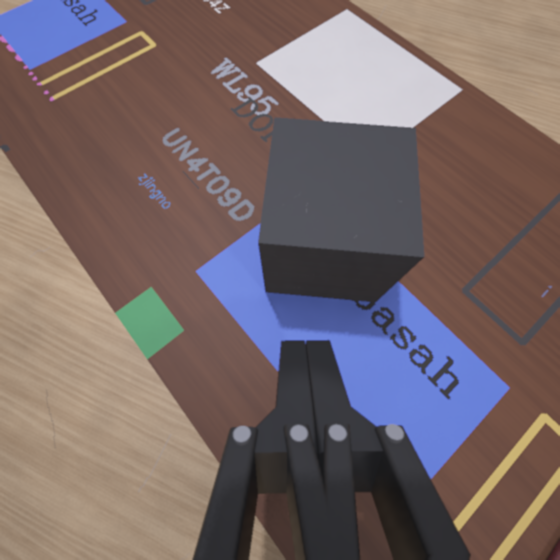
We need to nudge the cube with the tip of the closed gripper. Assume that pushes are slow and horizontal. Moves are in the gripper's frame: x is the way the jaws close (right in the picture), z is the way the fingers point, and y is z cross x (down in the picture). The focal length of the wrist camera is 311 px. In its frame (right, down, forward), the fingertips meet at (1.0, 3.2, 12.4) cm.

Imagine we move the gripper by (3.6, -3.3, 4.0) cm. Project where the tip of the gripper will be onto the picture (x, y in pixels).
(379, 242)

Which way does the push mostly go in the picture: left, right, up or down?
up

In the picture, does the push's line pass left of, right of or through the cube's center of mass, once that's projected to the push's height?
Right of it

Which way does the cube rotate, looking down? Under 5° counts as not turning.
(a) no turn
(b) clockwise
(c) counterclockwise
c
